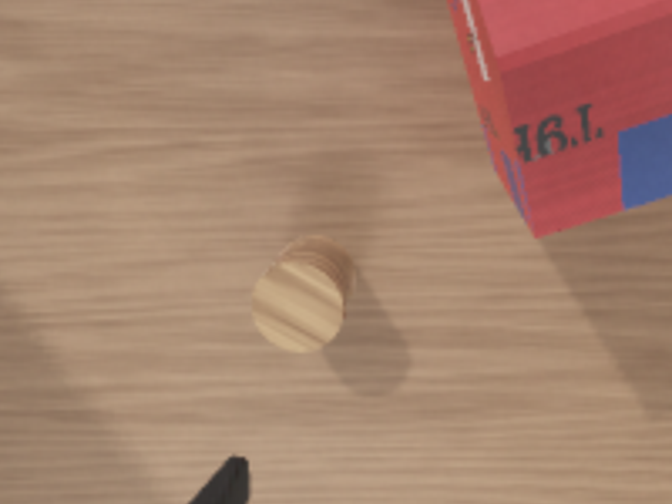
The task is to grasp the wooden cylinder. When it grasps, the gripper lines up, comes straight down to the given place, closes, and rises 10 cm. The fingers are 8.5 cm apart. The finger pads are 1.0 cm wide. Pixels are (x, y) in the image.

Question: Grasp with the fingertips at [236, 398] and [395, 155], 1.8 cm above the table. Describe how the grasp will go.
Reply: It's held firmly, and lifts cleanly.
